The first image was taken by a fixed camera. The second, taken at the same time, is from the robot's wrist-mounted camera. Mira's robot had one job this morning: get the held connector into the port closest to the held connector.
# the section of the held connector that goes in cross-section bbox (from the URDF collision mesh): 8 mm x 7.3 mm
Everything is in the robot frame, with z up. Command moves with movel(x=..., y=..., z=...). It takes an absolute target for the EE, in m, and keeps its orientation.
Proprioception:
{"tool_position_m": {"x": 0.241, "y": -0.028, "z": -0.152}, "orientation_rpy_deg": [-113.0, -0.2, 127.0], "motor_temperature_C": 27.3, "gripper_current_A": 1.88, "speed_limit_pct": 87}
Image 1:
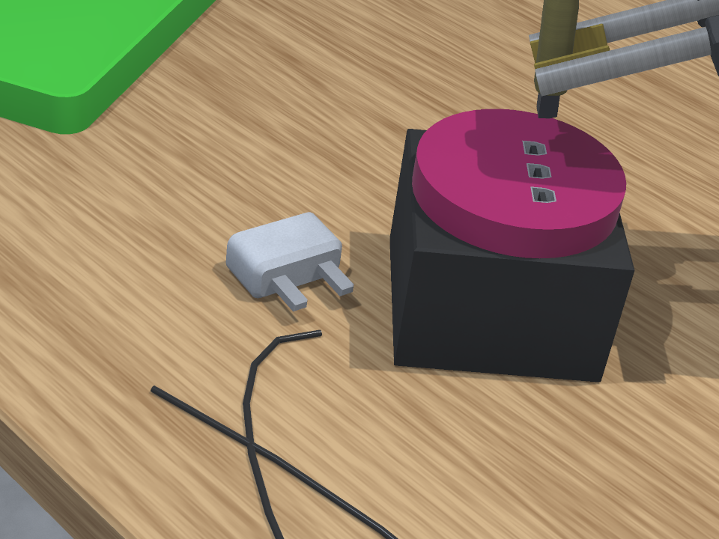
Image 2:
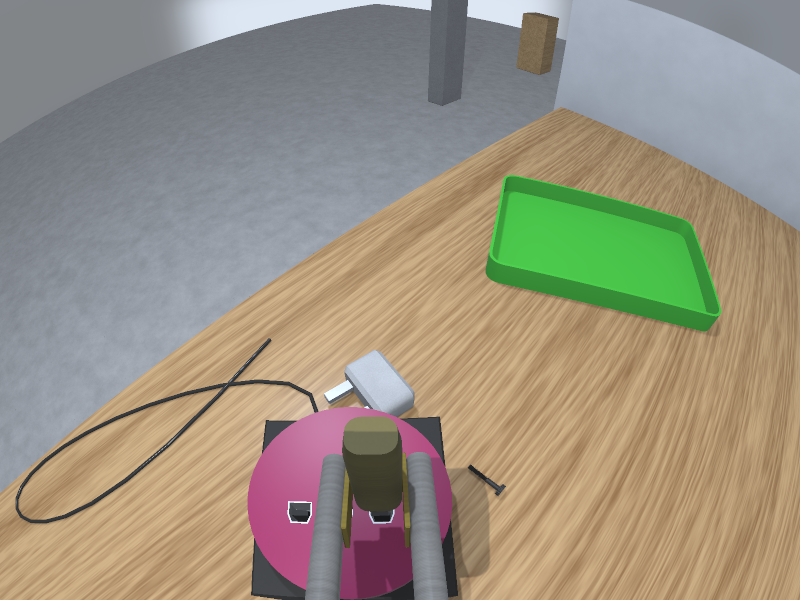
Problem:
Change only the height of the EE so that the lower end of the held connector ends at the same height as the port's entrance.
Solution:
movel(x=0.241, y=-0.028, z=-0.168)
